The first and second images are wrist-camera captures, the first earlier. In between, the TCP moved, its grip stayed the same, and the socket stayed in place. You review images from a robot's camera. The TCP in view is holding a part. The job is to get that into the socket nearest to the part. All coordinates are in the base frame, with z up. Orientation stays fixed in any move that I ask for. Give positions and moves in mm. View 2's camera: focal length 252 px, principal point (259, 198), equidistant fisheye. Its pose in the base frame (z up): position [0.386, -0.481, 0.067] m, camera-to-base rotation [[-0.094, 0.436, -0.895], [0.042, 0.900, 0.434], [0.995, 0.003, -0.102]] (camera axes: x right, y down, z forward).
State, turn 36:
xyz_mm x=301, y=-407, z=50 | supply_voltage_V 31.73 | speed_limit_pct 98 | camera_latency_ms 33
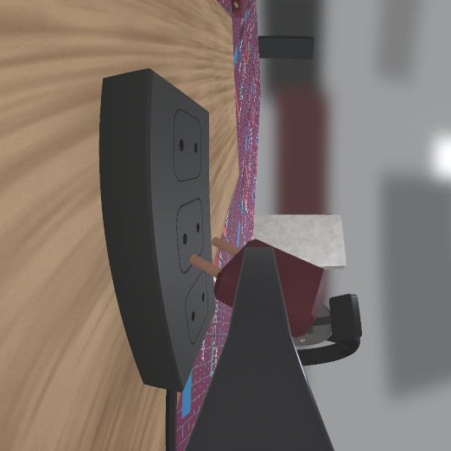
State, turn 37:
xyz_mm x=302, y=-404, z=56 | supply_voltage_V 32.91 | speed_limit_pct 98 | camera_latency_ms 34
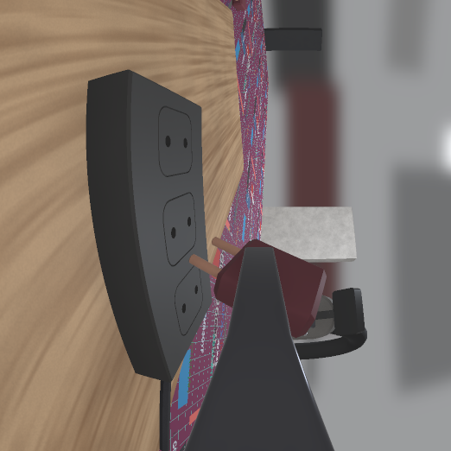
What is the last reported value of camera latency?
34 ms
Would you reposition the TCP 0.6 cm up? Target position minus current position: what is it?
x=0, y=0, z=6
